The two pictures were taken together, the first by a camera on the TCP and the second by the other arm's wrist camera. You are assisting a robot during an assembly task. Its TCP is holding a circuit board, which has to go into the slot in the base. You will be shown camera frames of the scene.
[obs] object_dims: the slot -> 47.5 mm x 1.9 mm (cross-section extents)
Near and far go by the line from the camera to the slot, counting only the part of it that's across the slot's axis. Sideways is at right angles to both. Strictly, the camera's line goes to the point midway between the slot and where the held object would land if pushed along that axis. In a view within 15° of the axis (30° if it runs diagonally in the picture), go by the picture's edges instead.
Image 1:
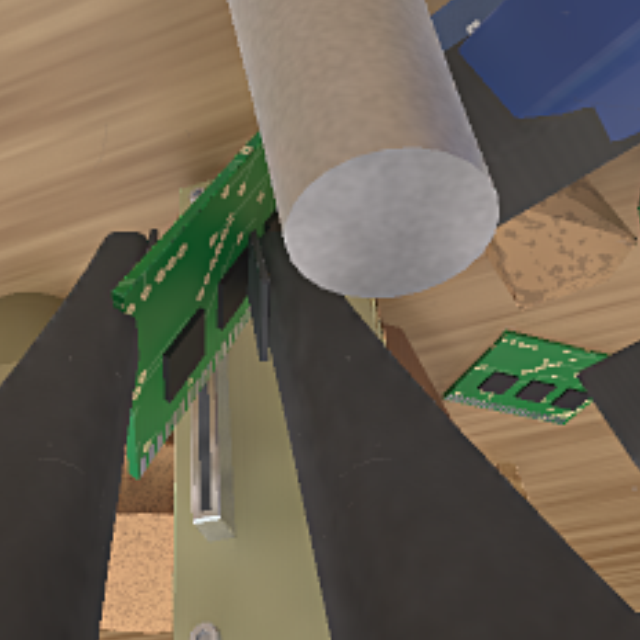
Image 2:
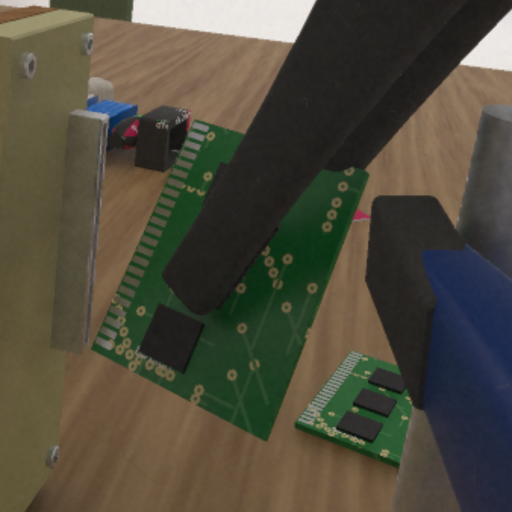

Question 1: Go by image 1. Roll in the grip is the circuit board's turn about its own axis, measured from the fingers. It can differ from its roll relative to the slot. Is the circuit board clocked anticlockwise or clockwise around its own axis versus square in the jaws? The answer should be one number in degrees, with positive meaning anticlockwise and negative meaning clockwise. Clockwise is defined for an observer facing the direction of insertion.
-31.6

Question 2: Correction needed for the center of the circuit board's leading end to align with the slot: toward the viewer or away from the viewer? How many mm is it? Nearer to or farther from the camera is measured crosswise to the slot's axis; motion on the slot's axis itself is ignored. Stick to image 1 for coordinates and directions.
away, 9 mm

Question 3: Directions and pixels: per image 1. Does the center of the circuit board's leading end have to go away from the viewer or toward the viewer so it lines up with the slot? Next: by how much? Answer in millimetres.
away, 9 mm

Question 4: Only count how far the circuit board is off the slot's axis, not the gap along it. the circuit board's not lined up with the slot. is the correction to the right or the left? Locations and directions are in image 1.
to the left

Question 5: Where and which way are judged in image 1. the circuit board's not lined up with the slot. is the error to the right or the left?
to the right

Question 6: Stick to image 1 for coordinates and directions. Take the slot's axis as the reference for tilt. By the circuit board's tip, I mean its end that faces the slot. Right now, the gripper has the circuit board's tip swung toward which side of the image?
Left

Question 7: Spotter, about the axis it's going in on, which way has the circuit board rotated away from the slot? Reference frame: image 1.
Clockwise

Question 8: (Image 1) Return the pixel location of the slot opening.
(203, 372)

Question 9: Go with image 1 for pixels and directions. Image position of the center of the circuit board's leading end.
(220, 354)

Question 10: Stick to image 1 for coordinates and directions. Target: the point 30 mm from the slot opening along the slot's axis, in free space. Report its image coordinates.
(135, 265)

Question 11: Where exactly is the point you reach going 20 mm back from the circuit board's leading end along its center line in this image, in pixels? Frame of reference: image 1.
(223, 265)

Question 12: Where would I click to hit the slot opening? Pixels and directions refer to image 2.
(95, 236)

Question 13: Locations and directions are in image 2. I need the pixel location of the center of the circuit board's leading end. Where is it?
(145, 230)

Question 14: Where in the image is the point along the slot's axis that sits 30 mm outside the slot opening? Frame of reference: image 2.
(239, 265)

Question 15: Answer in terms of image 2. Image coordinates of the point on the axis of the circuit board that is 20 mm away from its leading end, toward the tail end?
(233, 266)

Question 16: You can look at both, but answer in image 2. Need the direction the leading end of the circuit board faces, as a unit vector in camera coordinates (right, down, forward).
[-0.80, -0.20, 0.57]

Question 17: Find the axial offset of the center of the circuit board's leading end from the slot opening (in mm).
13 mm

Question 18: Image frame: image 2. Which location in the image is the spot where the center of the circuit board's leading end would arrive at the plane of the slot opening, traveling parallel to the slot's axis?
(84, 218)

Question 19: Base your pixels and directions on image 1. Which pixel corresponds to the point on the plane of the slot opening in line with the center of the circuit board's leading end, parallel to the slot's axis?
(245, 396)
